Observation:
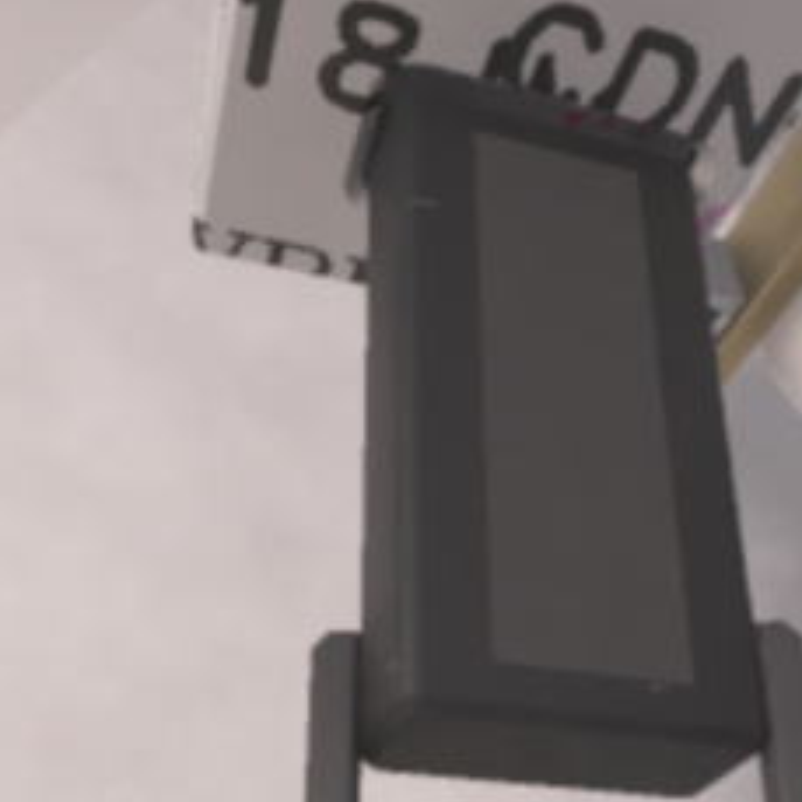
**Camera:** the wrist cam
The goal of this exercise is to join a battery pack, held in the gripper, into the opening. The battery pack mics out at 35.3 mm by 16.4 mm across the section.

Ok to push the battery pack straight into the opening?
Yes. It's lined up and straight, so push it straight in.
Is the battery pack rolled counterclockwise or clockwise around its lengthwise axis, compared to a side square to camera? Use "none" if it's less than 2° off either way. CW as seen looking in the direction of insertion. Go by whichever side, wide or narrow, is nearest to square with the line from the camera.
Clockwise
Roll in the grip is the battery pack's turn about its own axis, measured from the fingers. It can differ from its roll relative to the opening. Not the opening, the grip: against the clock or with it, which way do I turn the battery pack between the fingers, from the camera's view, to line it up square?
against
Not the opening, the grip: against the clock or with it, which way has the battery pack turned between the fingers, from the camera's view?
with
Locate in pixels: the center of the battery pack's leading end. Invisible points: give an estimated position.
(528, 176)
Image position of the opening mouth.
(528, 179)
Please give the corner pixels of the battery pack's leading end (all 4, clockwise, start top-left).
(407, 90), (683, 163), (631, 250), (376, 190)
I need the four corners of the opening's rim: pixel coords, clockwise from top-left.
(393, 69), (711, 155), (640, 269), (353, 202)
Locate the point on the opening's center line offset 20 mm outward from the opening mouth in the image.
(536, 312)
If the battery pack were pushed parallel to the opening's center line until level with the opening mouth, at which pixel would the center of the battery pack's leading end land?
(528, 175)
